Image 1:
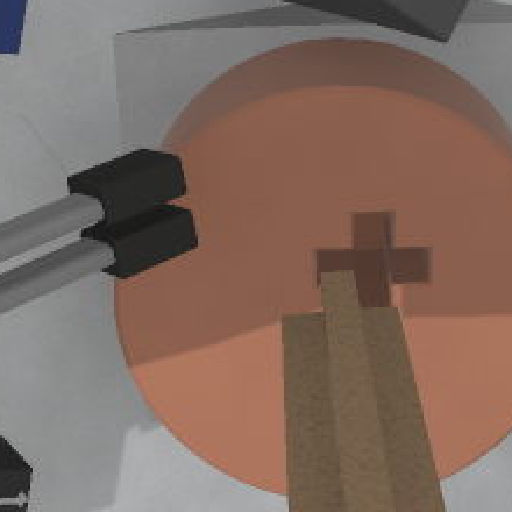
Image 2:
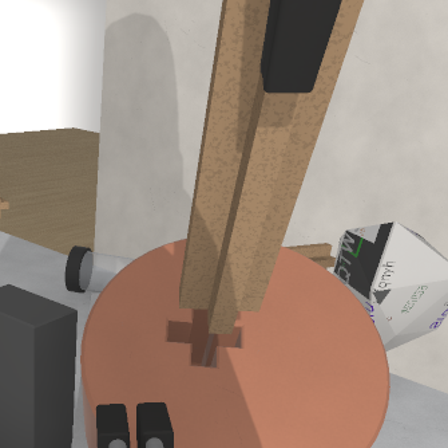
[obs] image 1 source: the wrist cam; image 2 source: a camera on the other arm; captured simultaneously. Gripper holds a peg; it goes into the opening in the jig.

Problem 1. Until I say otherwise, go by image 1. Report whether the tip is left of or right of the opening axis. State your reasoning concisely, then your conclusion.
Tip at x=340, y=325, opening at x=373, y=267
Gap along the axis ≈ 26.9 mm
Pushed straight in, it lands at x=339, y=268
Its miss has a component of 33.7 px left
Scale that way ≈ 5.05 px/mm
Offset = 33.7 / 5.05 = 6.7 mm
So: left
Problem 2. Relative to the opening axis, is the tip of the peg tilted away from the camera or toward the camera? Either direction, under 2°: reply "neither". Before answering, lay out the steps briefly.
If it were straight, the peg would be seen about 25° from end-on
It's seen about 24° from end-on
Its tail end leans 25 - 24 = 1° toward the camera, so its tip points away from the camera
So: neither
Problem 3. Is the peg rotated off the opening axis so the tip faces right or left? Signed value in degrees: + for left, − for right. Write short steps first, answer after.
Tip at x=340, y=325
50 mm back along its center line: x=359, y=464
If it were straight, that would be at x=344, y=468
The difference has a component of 15.3 px right
At about 6.87 px/mm, that's 15.3 / 6.87 = 2.2 mm
Its tail end leans asin(2.2 / 50) = 3° that way, so its tip points left
So: 3
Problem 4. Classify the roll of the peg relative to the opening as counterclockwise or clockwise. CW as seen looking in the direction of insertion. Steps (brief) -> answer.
Across its tip, its midline runs from x=282, y=330 to x=398, y=320
Matched to the opening, that would run from x=282, y=327 to x=398, y=322
So it's rolled about 2° counterclockwise
So: counterclockwise
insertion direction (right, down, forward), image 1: [-0.04, -0.52, 0.86]
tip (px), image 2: x=218, y=300
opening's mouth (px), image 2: x=204, y=332
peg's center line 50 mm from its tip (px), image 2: x=255, y=146
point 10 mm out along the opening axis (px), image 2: x=209, y=314
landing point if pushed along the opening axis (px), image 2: x=204, y=352
